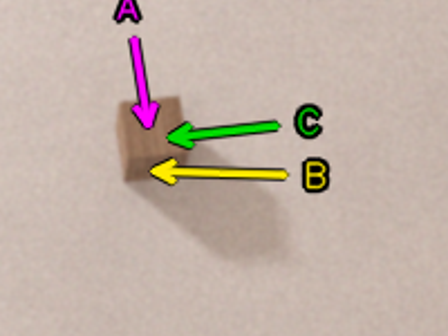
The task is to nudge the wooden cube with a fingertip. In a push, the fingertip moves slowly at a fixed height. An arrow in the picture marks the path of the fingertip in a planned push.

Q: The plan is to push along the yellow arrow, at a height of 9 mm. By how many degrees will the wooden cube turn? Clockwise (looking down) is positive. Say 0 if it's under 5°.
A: 29

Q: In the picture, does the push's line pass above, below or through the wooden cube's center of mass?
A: Below it

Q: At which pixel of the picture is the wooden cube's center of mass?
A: (151, 139)

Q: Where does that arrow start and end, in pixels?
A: From (283, 174) to (155, 171)
